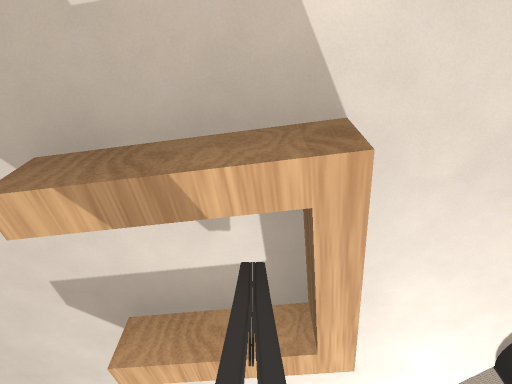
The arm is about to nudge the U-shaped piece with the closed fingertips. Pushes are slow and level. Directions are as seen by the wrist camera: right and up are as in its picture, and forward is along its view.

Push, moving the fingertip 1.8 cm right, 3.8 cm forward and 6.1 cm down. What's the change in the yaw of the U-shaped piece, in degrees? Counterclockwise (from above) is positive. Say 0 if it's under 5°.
0

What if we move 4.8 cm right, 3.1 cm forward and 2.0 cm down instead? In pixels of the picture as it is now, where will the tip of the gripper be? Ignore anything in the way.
(331, 295)

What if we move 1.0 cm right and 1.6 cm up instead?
(271, 245)

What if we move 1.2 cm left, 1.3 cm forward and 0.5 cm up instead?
(230, 260)

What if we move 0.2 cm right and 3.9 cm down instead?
(256, 353)

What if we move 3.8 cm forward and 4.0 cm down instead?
(253, 322)

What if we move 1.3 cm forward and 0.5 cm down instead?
(252, 278)

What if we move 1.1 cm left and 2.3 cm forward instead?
(234, 264)
